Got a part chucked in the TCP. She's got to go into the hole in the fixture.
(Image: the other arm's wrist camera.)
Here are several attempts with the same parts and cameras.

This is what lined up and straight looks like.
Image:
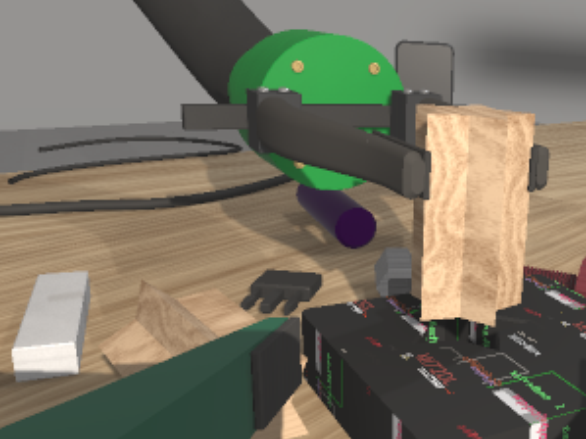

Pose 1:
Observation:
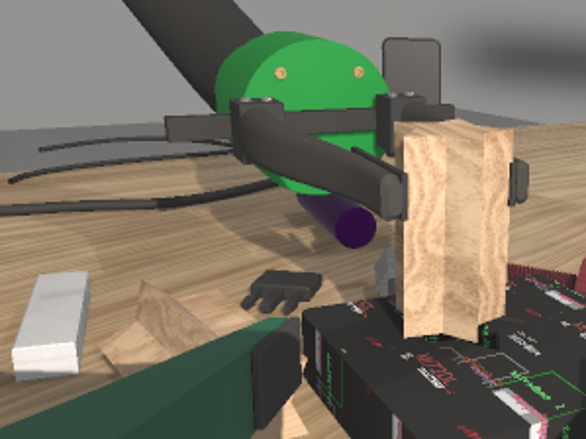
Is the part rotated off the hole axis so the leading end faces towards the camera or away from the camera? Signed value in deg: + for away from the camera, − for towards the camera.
2
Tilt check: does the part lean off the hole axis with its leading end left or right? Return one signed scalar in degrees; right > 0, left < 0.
1
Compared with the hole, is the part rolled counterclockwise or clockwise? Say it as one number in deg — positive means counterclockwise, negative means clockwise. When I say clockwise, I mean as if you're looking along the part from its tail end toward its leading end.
0
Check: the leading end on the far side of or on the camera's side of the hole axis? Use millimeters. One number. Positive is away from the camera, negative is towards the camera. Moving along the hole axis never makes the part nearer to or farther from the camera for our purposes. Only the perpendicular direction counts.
1.0
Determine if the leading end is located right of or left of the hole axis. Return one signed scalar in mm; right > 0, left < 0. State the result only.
-5.2

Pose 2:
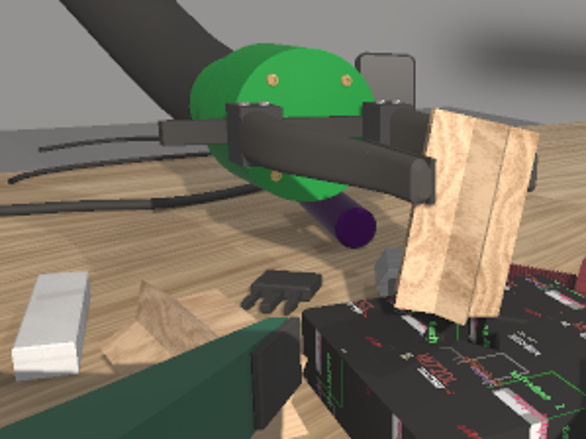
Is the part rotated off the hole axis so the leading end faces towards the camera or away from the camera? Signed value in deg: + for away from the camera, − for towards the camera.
-8
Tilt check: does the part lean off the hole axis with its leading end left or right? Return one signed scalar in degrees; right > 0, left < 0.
-9
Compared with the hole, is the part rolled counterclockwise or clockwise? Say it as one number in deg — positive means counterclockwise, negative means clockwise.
-7
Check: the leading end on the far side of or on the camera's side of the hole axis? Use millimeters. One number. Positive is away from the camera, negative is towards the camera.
4.5
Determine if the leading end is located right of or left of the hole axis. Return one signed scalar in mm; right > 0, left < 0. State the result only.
-7.4

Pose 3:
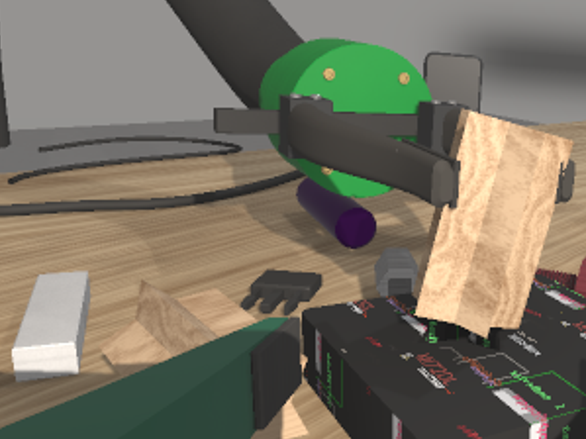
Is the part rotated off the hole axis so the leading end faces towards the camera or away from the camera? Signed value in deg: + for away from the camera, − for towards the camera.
-7
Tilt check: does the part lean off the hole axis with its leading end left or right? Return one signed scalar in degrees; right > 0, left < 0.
-12
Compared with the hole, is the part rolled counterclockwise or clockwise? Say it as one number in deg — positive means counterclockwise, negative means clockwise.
-6
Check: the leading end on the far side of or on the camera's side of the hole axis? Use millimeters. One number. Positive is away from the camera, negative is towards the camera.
-5.7
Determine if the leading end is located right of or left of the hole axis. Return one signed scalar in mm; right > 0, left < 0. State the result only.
-0.7

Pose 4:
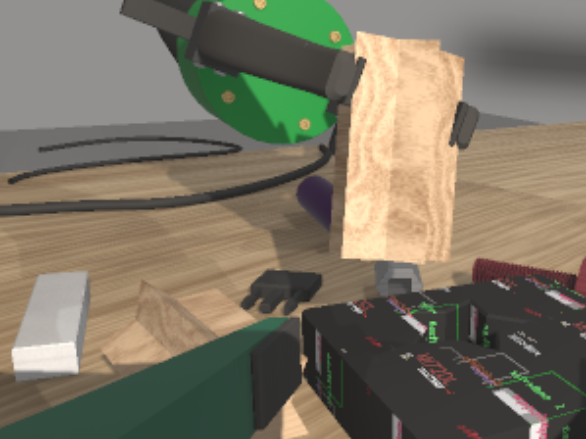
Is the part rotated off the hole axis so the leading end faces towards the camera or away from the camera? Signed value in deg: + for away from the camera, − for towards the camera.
-15
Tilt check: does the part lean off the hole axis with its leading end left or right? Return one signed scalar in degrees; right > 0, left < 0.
-2
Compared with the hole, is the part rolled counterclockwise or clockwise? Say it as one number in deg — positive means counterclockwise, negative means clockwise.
7
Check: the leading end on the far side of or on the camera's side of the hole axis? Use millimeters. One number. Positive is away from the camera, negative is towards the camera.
-10.4
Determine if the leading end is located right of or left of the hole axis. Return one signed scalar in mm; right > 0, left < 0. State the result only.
-24.6

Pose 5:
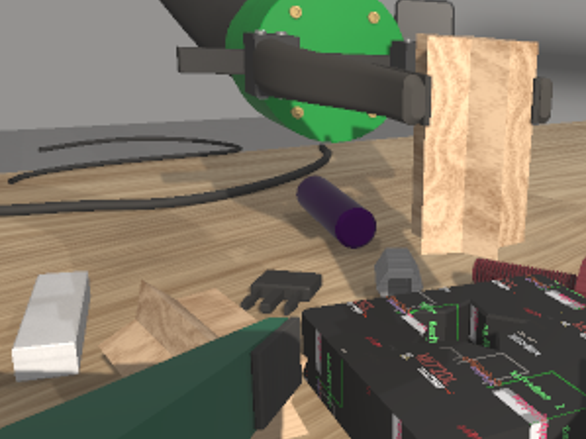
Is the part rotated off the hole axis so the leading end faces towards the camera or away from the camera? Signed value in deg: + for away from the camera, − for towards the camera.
0
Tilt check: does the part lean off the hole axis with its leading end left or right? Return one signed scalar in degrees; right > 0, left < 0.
0
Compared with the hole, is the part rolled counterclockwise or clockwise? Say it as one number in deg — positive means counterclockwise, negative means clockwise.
0
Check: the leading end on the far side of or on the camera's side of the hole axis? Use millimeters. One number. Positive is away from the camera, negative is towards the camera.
0.8
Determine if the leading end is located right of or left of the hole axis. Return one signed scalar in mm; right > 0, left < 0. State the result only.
-0.5

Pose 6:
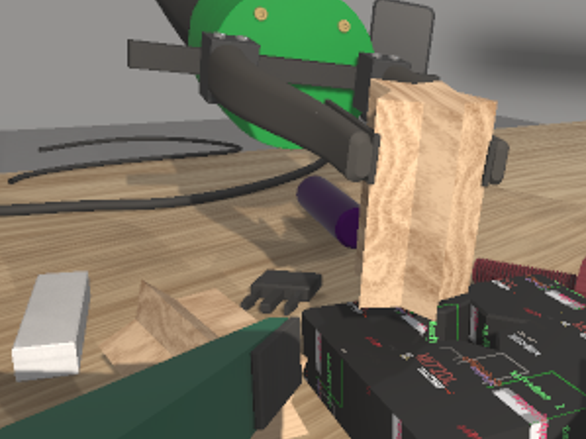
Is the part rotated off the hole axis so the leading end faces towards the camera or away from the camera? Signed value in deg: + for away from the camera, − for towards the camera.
8
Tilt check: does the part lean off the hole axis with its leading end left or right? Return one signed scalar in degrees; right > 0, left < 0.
-5
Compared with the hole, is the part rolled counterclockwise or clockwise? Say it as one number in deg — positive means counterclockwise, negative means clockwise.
0
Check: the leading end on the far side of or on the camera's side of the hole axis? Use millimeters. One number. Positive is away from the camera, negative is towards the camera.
-5.2
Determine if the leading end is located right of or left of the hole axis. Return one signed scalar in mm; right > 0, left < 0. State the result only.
-18.4

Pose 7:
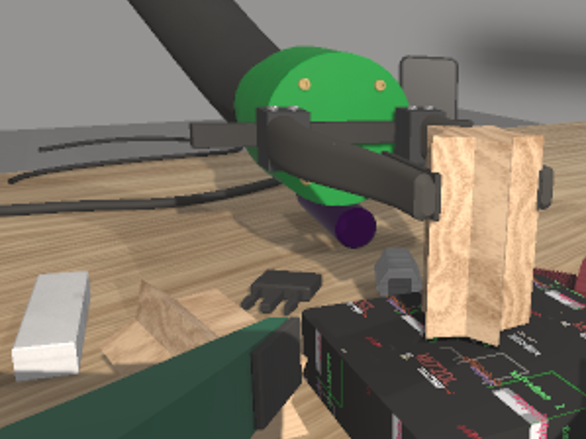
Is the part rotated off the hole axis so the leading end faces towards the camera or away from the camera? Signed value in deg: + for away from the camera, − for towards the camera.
0
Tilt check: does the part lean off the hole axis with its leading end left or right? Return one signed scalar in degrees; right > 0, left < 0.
0
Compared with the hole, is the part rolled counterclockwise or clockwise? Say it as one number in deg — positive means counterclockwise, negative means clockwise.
-5
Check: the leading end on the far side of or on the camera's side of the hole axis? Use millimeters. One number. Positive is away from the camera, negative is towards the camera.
0.4
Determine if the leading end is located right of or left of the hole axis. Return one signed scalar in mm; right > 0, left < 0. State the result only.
2.9
